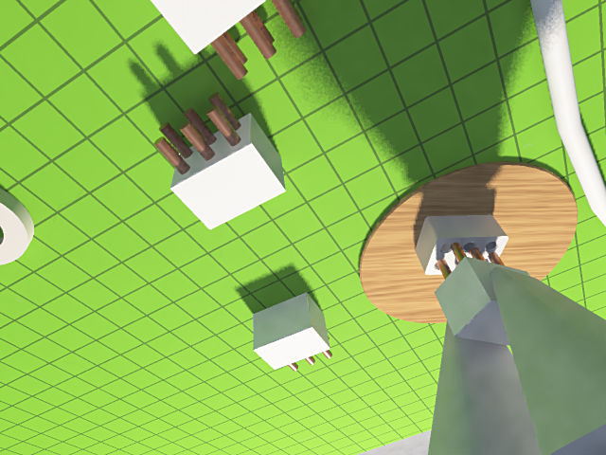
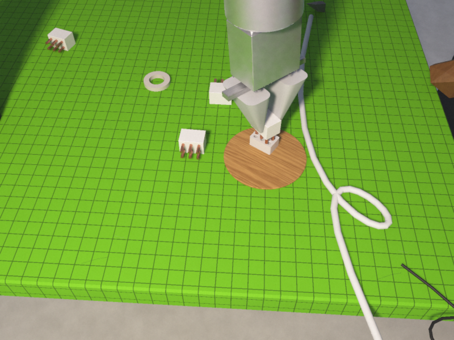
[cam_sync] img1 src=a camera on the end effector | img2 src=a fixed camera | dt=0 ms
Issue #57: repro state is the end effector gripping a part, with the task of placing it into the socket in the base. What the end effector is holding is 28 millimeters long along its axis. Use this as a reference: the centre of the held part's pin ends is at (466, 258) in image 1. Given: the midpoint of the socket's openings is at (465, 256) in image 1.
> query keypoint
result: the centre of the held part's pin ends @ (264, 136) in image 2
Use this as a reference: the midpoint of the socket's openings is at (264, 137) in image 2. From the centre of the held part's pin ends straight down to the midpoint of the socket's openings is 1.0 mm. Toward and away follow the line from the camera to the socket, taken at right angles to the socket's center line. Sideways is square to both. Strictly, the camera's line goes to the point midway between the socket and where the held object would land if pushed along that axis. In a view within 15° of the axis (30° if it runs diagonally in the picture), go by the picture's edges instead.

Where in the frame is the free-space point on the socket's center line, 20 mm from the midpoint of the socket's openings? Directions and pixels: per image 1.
(492, 301)
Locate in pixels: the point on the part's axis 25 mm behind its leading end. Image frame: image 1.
(501, 317)
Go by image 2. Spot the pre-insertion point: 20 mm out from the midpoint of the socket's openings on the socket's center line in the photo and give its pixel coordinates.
(265, 122)
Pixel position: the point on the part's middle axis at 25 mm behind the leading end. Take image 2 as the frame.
(266, 118)
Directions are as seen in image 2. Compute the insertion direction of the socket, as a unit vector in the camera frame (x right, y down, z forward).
[0.00, 0.63, 0.77]
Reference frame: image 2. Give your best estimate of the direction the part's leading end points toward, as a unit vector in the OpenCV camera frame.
[0.00, 0.63, 0.77]
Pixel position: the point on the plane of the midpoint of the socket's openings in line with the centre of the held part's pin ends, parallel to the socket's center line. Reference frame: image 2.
(264, 137)
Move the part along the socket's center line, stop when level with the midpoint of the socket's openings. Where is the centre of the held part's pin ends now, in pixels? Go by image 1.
(465, 256)
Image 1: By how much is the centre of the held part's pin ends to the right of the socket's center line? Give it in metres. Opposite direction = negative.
0.000
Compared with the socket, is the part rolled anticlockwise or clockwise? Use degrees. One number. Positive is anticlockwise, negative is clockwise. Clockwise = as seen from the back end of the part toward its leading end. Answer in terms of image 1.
-19
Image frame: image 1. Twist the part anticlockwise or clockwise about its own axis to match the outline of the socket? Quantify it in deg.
Anticlockwise, 19 degrees
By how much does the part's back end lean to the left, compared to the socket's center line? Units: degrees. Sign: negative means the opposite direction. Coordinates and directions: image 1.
0
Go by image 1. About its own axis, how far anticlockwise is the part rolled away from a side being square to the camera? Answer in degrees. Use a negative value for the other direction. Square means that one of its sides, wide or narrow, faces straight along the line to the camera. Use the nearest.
34
